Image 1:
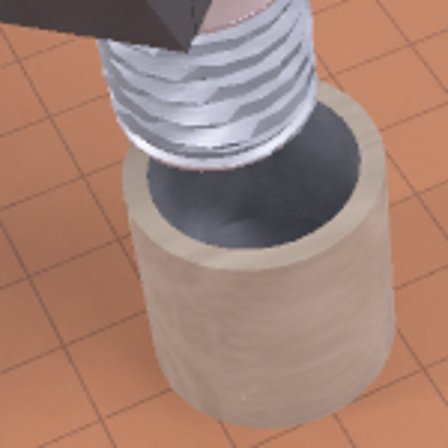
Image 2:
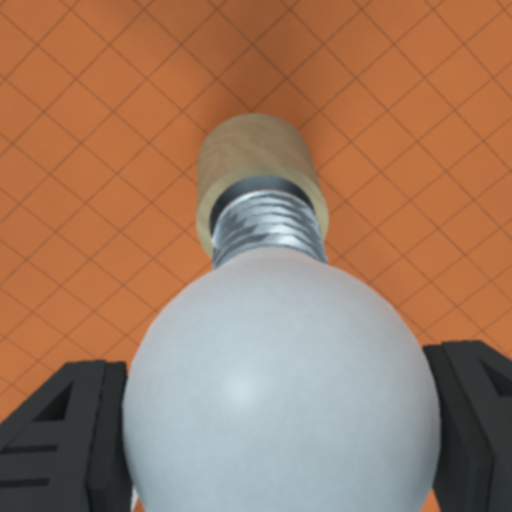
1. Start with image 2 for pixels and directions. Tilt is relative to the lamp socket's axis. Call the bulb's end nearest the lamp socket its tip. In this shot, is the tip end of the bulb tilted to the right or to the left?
It's tilted to the right.

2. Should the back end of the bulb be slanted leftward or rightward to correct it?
It should be slanted rightward.

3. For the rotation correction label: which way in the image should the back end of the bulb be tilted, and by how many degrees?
Right, 3°

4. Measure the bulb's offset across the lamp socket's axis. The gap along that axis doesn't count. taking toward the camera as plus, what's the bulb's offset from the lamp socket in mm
+2.5 mm
